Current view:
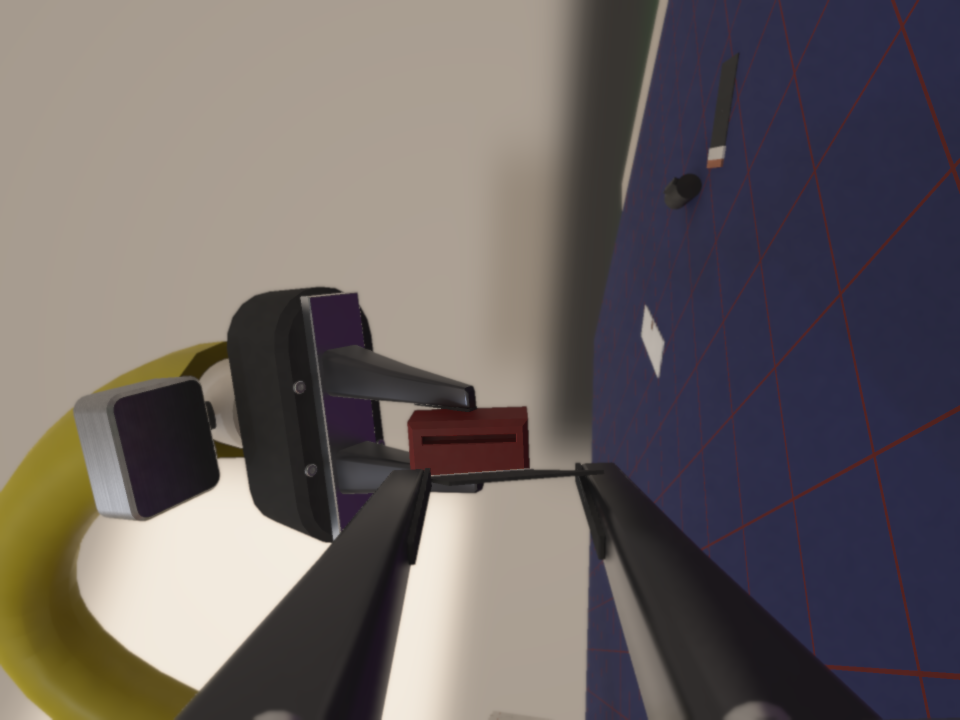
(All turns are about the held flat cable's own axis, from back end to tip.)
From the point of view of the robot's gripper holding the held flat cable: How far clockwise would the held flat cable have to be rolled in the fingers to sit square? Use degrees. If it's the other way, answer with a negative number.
2
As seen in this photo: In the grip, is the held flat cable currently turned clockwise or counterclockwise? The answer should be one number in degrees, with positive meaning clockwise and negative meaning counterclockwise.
-2
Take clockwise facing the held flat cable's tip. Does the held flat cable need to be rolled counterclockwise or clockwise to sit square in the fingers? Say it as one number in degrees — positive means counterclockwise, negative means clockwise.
2
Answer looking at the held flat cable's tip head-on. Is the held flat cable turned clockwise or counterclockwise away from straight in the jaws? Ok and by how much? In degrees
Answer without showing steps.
2° clockwise
